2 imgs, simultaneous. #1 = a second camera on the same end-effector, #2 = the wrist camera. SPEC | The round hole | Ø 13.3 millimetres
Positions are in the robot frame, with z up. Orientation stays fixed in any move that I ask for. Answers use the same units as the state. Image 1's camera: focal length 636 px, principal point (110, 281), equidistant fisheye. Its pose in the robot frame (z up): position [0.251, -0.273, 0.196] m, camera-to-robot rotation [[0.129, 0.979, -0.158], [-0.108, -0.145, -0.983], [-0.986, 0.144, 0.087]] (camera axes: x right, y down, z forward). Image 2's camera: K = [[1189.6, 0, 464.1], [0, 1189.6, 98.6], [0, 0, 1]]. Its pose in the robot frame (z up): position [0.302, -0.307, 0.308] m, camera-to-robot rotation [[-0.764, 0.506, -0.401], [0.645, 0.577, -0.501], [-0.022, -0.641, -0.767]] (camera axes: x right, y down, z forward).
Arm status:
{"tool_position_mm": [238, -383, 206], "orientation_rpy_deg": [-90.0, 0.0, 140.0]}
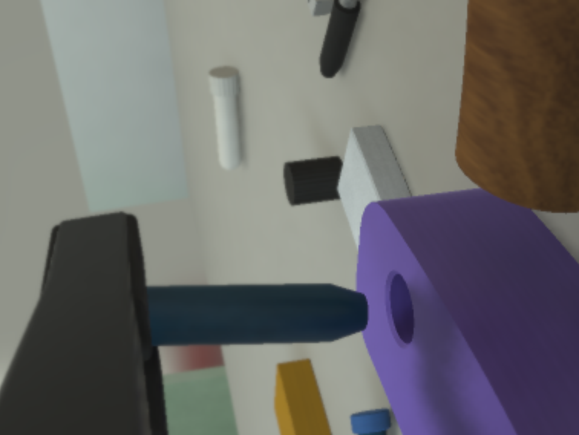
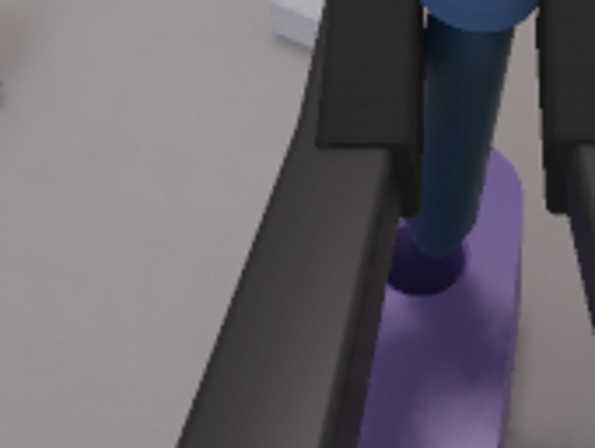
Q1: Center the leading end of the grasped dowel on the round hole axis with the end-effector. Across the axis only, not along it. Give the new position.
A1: [239, -386, 206]
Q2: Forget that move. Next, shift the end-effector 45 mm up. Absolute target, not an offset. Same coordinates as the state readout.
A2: [238, -383, 251]
